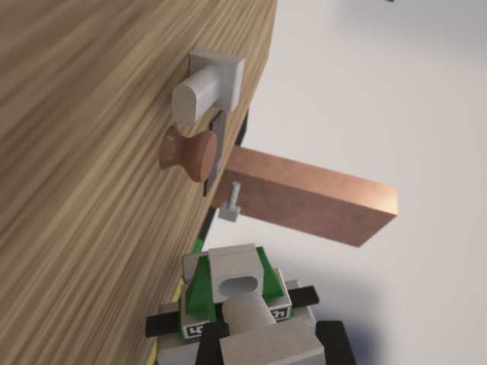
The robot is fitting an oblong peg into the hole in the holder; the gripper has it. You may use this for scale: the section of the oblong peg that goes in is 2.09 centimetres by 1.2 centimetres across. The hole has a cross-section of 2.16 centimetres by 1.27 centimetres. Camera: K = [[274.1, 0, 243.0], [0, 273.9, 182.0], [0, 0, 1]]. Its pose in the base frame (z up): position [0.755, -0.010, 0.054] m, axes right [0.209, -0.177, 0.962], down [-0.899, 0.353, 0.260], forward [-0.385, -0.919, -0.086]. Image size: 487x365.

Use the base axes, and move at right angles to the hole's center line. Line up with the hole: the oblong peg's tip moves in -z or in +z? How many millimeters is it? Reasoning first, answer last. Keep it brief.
Move right ≈ 0.0 mm, along [0.37, -0.35, 0.86]
Move away from the camera ≈ -0.4 mm, along [-0.93, -0.14, 0.34]
z: 0.0 × 0.86 + -0.4 × 0.34 = -0.1 mm
Answer: -z, 0.1 mm

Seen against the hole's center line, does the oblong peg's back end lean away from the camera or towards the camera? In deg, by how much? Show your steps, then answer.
If it were straight, the oblong peg would be seen about 51° from end-on
It's seen about 31° from end-on
Its back end leans 51 - 31 = 20° towards the camera, so its tip points away from the camera
Answer: towards, 20°

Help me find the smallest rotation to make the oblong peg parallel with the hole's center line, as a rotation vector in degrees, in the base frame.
[3, -8, 19]

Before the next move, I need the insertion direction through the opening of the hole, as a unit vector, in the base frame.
[0.00, -0.93, -0.38]

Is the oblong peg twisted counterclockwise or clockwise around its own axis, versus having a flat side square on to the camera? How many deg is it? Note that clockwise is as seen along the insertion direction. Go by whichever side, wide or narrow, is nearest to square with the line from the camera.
clockwise, 12°

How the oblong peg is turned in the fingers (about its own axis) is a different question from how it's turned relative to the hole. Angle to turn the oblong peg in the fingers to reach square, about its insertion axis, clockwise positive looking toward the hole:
+5°

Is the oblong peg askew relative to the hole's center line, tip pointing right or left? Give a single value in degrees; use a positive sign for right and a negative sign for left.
-5

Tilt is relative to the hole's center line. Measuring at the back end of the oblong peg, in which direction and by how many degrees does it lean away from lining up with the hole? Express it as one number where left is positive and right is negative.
-5°
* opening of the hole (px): [238, 286]
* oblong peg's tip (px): [242, 305]
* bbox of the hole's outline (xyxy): [218, 276, 257, 296]
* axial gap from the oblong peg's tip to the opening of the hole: 12.0 mm
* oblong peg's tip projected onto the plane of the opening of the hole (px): [238, 286]
